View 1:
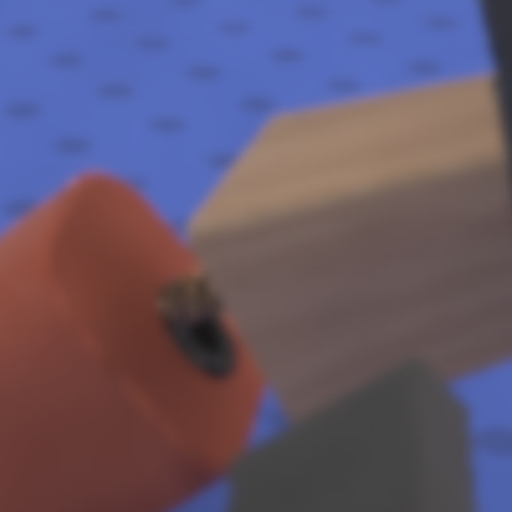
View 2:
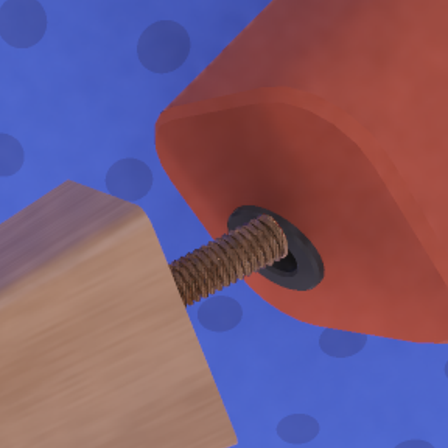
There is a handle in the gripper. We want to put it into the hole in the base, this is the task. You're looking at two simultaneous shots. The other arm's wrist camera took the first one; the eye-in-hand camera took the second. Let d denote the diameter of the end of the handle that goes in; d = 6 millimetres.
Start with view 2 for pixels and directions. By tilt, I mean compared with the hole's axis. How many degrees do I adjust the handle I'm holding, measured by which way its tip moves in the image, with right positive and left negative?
-19°
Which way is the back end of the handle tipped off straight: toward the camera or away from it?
The back end is tipped away from the camera.
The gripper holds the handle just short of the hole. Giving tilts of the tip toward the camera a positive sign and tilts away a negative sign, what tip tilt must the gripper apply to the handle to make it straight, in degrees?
-4°
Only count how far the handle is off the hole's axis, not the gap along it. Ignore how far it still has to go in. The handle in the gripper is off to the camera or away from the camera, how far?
To the camera, 7.6 mm.
